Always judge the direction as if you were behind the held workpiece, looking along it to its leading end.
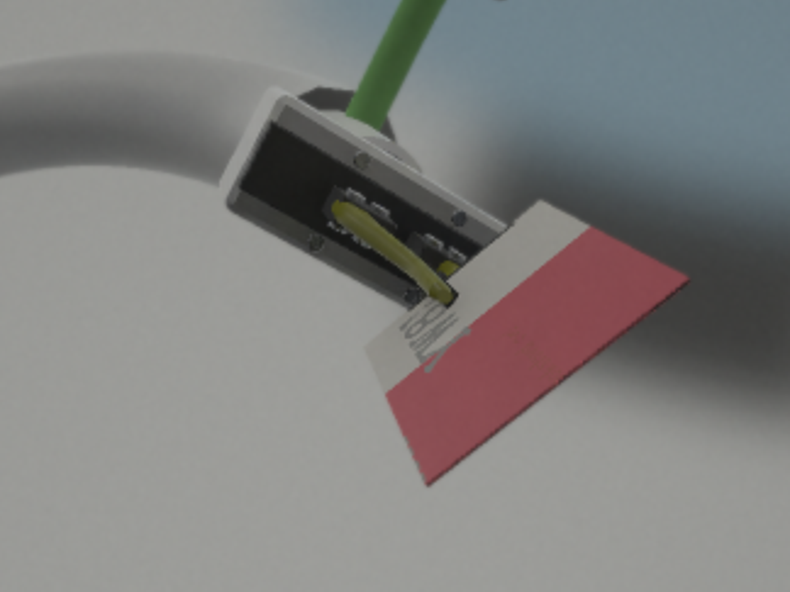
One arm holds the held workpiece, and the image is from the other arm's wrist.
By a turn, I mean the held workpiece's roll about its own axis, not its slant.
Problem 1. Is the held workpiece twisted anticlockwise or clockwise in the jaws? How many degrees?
20° anticlockwise
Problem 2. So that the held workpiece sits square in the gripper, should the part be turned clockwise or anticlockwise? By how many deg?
20° clockwise
